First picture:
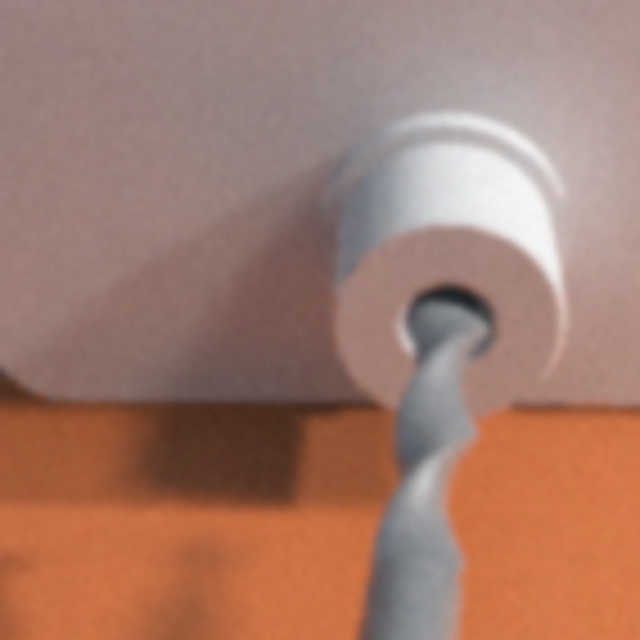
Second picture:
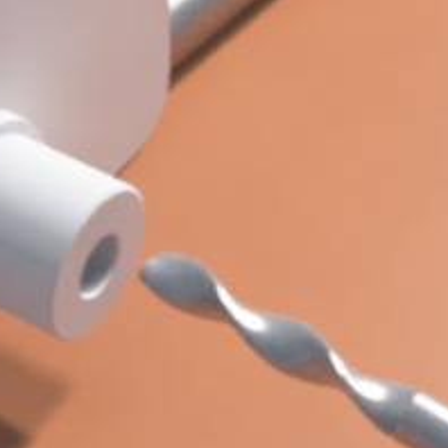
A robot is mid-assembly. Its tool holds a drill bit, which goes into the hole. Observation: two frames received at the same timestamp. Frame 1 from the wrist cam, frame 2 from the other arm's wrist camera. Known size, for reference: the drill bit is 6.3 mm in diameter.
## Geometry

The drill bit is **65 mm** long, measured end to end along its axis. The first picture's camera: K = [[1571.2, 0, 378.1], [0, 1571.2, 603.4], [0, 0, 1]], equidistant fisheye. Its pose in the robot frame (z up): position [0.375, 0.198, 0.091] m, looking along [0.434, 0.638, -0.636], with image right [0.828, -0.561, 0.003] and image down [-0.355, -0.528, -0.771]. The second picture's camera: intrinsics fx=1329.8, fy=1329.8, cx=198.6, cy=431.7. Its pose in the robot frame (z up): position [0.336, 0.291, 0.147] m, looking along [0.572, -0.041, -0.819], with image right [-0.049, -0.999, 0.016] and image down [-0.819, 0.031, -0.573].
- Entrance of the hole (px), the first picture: [449, 326]
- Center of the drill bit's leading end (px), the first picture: [451, 320]
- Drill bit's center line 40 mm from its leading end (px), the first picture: [408, 630]
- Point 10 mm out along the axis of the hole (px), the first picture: [452, 384]
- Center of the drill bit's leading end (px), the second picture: [153, 265]
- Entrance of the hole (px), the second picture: [100, 266]
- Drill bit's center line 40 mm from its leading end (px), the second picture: [437, 433]
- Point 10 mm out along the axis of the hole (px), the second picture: [167, 299]
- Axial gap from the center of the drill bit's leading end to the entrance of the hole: 8.1 mm
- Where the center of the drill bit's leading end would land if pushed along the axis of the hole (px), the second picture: [97, 238]
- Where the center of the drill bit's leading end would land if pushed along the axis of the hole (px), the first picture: [449, 276]
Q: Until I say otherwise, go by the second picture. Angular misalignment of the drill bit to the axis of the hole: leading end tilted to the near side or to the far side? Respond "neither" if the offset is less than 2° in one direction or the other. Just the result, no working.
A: Far side
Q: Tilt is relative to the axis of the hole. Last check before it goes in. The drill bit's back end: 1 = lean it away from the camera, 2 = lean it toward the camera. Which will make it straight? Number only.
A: 1
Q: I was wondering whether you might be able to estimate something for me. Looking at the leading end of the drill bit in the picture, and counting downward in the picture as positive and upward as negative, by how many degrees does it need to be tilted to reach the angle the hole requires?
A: +4°
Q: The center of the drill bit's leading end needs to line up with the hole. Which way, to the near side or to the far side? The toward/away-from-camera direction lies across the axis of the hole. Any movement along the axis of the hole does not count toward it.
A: Far side
